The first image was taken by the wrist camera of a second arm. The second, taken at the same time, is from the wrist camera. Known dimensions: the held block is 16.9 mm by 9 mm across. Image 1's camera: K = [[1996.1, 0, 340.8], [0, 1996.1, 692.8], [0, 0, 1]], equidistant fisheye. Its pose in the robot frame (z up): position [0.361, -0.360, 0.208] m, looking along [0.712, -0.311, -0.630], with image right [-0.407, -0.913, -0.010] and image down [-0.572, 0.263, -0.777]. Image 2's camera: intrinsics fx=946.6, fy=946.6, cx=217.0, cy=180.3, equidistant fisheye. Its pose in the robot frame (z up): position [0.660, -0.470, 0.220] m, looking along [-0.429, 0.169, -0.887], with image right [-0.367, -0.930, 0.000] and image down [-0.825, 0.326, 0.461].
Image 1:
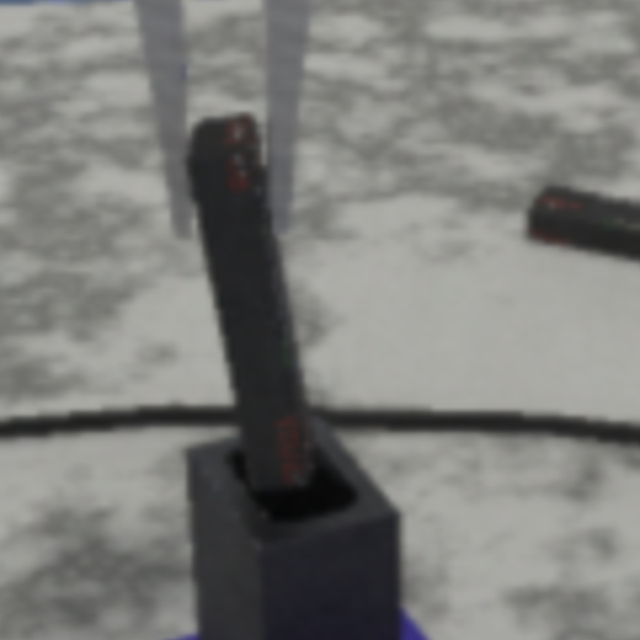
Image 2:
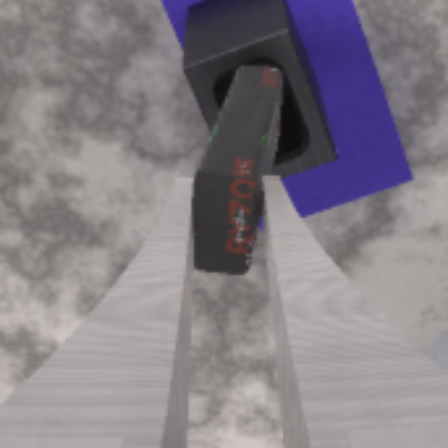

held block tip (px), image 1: (283, 461)
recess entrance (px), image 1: (290, 477)
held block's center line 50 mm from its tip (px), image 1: (222, 143)
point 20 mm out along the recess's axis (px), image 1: (287, 358)
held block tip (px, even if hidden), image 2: (257, 107)
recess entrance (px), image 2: (262, 115)
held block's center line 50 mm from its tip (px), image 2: (223, 220)
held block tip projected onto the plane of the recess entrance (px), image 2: (257, 104)
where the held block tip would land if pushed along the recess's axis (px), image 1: (283, 469)
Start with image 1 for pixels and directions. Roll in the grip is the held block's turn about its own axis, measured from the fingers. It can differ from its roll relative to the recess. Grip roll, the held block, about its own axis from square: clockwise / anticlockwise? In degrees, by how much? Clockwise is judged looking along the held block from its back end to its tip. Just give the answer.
clockwise, 5°
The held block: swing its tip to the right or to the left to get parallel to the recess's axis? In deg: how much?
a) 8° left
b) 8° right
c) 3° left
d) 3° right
a
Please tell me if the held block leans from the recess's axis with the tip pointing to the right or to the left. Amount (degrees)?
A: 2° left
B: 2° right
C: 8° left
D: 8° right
D
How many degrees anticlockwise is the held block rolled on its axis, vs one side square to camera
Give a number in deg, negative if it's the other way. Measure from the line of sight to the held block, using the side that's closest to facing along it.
-7
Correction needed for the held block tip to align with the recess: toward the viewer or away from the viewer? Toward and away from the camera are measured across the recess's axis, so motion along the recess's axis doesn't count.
toward
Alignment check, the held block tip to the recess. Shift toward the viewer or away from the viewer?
toward
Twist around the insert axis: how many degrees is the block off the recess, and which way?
24°, clockwise
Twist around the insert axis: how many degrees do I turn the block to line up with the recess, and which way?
24°, counterclockwise
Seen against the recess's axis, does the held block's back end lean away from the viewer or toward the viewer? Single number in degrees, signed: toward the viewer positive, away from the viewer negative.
-3
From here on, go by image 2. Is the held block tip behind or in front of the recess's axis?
in front
